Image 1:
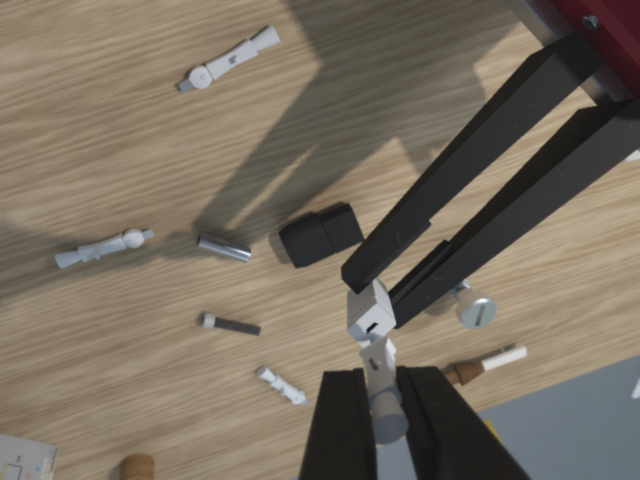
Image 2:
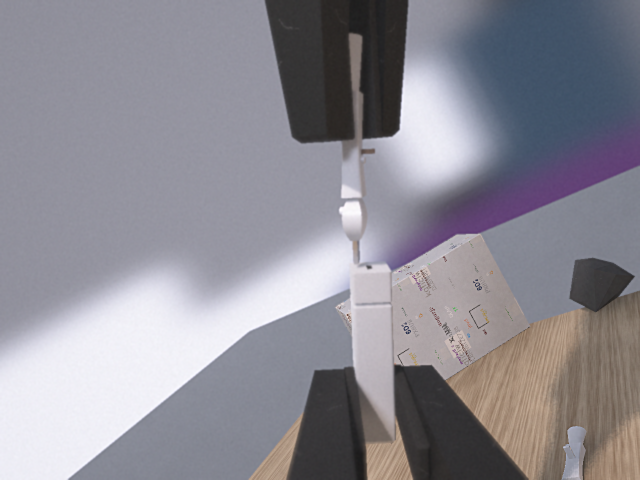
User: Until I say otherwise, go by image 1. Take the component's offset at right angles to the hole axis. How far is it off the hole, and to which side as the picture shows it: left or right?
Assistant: 1 mm to the right
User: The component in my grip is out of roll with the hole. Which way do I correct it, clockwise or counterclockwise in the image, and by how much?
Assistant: Counterclockwise, by 13°.
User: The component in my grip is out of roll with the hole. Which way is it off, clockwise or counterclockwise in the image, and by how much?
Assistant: Clockwise, by 13°.
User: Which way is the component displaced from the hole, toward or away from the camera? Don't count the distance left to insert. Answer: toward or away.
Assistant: away
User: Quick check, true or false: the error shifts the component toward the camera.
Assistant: False
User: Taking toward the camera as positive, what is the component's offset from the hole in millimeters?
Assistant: -3 mm
